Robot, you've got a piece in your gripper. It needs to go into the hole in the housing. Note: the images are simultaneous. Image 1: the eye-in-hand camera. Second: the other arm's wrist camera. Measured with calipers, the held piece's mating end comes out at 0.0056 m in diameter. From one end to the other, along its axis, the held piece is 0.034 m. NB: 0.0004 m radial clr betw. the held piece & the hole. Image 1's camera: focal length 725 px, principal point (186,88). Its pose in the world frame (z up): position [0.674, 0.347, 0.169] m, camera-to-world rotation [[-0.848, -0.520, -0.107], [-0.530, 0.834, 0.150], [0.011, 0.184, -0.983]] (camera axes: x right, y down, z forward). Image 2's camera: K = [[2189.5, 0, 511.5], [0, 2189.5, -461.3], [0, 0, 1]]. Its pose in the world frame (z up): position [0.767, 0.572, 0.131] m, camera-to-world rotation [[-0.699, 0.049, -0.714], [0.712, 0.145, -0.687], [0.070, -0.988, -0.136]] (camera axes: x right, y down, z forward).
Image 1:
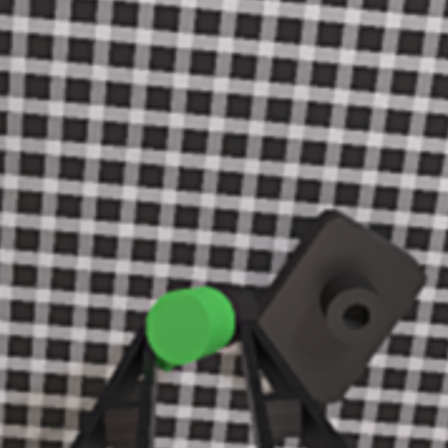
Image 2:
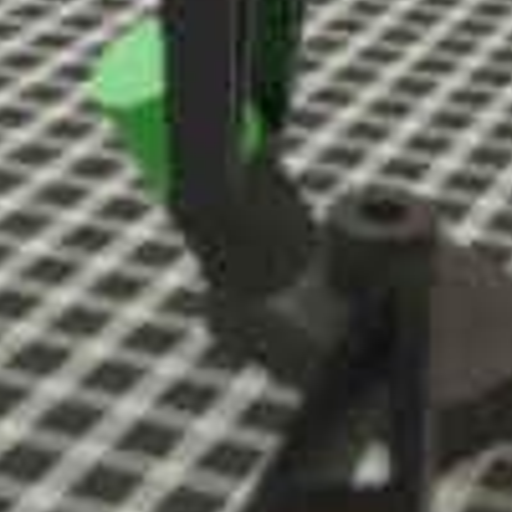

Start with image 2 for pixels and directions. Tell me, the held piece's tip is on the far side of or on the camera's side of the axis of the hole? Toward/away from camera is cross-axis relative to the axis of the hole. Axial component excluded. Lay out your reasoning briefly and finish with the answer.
Image 2: tip at (288,292), hole at (383,211)
Image 1: tip at (238,310), hole at (356,316)
Let g be the gap along the axis, d the offset away from image 2's camera, and s the offset to the right in image 2
s ≈ -10.0 mm
In image 2 it looks -8.7 mm out along the axis: 0.91 g + 0.42 d + 0.01 s = -8.7
In image 1 it looks -22.9 mm across the axis (right is positive): 0.98 d - 0.19 s = -22.9
Solving: g = 2.2 mm, d = -25.3 mm
Final answer: camera's side
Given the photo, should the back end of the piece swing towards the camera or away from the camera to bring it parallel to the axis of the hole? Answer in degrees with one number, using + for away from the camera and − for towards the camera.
+19
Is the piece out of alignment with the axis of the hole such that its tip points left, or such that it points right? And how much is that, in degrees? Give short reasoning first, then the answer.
Tip at (288,292)
30 mm back along its center line: (167,90)
If it were straight, that would be at (304,22)
The difference has a component of 129.0 px left
At about 9.79 px/mm, that's 129.0 / 9.79 = 13.2 mm
Its back end leans asin(13.2 / 30) = 26° that way, so its tip points right
Final answer: 26 deg right
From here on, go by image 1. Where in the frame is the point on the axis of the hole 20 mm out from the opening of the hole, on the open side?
(380,365)
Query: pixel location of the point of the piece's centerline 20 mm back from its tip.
(206,319)
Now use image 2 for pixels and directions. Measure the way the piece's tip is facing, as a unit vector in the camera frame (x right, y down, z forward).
[0.36, 0.83, 0.43]
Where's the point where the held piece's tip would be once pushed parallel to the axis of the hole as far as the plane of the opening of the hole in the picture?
(287,313)
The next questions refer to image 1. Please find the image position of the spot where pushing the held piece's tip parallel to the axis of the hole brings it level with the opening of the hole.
(238,305)
